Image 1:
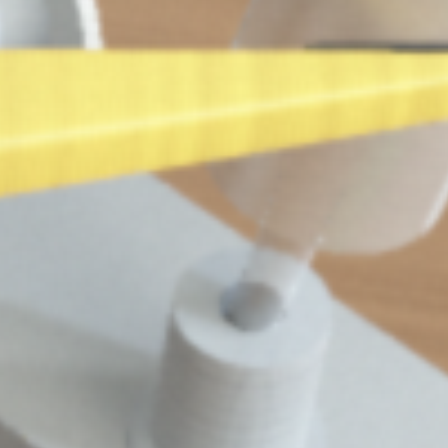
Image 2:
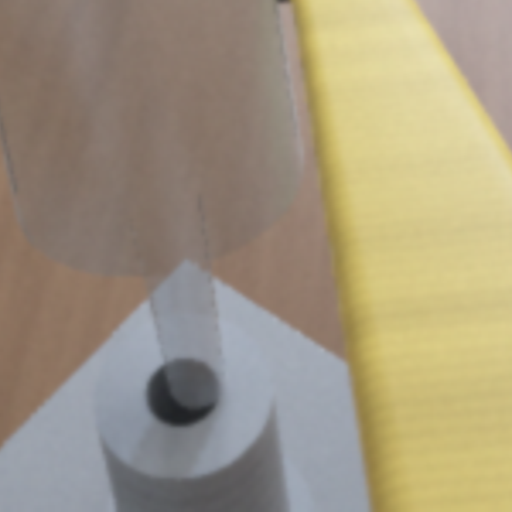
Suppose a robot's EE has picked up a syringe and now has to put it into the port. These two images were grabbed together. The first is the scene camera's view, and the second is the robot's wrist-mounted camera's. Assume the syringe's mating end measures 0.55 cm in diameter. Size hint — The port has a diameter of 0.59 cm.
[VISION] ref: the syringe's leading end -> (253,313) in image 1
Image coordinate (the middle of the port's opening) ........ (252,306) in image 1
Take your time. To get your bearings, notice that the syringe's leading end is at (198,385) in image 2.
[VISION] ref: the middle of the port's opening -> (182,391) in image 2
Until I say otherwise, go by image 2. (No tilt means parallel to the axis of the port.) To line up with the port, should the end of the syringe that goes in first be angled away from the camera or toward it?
away

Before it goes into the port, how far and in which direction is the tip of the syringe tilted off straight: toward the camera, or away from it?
10° toward the camera

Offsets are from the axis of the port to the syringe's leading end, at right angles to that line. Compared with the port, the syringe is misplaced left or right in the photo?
Right

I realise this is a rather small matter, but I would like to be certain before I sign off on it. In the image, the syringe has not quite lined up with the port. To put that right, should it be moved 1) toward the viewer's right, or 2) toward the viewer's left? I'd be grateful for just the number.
2

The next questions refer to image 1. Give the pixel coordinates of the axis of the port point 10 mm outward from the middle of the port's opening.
(267,227)

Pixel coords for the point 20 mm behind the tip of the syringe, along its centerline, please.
(327,149)

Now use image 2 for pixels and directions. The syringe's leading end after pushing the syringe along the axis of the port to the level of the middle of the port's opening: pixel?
(199,389)

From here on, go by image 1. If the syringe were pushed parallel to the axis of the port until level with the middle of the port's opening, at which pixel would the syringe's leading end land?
(252,317)

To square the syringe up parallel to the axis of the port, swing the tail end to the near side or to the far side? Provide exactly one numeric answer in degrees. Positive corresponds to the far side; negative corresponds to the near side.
-4

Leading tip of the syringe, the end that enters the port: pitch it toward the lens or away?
Away
